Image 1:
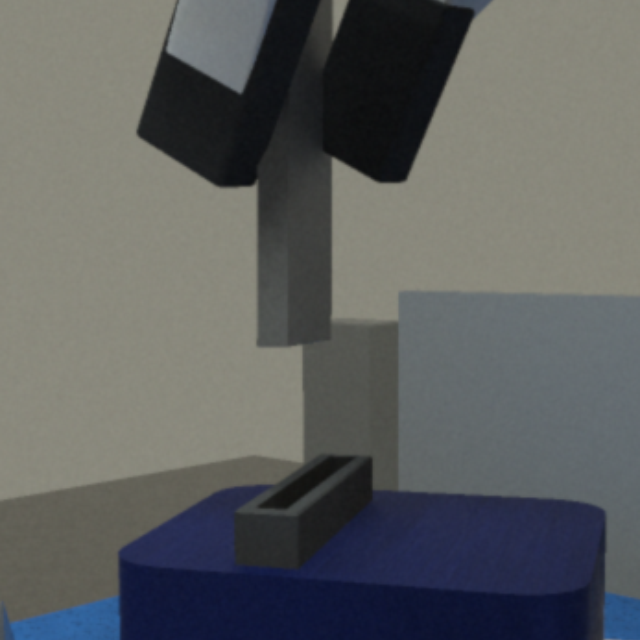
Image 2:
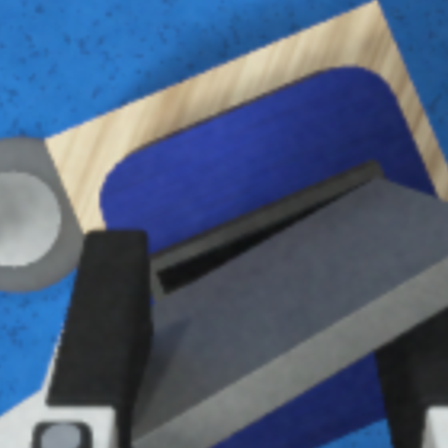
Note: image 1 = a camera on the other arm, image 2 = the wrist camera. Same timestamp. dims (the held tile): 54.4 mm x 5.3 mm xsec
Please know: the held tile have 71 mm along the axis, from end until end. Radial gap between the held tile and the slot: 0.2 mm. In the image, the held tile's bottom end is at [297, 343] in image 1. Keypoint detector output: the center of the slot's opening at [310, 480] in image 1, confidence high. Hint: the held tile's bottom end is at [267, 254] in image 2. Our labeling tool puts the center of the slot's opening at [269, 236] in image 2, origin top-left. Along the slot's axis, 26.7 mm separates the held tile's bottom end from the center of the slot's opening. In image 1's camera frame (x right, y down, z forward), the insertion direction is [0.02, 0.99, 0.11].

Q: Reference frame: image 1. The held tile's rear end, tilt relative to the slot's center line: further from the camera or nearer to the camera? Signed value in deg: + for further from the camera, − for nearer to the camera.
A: 3
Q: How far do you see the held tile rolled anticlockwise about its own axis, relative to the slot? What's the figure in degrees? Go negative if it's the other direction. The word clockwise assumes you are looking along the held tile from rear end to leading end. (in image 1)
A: 6
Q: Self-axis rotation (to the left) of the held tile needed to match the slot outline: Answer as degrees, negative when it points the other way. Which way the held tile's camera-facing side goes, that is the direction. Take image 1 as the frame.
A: 6
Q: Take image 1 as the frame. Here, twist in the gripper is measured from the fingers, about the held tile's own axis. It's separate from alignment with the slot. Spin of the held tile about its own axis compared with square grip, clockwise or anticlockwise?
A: anticlockwise
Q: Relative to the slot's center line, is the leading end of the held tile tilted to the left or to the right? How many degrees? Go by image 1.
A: left, 1°
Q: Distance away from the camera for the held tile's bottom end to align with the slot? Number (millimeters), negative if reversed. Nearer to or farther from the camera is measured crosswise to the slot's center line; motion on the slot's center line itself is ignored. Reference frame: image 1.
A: 1.2
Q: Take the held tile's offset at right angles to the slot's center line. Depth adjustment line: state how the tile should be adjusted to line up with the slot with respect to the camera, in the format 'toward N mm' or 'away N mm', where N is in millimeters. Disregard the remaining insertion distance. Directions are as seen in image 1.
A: away 1.2 mm
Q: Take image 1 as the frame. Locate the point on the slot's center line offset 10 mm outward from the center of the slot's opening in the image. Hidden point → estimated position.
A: [309, 428]
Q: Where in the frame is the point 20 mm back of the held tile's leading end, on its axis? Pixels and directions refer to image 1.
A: [298, 237]
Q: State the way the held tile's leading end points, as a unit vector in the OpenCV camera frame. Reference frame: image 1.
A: [0.00, 1.00, 0.06]
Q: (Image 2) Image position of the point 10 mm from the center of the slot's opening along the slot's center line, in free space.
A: [272, 244]
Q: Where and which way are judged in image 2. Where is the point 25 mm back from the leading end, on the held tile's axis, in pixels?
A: [284, 278]
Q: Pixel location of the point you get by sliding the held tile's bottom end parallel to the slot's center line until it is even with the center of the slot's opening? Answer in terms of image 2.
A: [260, 232]
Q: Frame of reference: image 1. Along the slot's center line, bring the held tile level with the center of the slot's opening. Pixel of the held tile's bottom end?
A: [299, 481]
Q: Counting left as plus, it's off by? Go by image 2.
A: 2.2 mm
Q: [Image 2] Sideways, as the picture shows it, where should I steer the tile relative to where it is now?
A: Further right
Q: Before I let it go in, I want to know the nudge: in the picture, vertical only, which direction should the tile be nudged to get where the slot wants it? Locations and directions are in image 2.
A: Down
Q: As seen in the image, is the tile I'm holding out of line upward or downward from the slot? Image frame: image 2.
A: upward
